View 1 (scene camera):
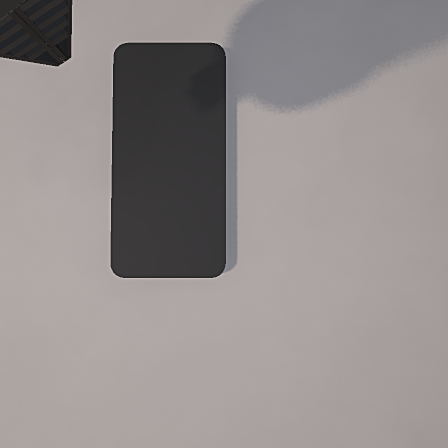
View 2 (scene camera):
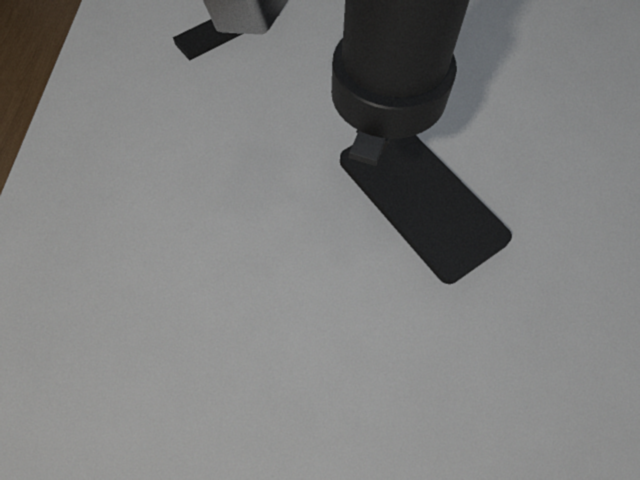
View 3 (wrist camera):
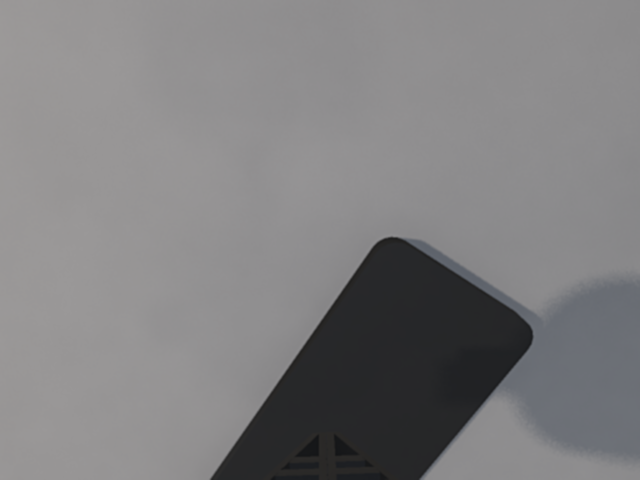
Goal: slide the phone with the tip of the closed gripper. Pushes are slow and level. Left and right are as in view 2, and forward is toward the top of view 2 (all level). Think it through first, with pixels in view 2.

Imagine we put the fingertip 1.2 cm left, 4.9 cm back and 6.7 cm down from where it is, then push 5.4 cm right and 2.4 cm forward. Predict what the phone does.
Center of mass: [421, 196]
Path: [358, 243] to [420, 218]
Looking along the push, its line passes 1.9 cm right of the center of mass.
Pushing on the right turns it counterclockwise.
Answer: It slides, and turns counterclockwise by about 15° (seen from above).
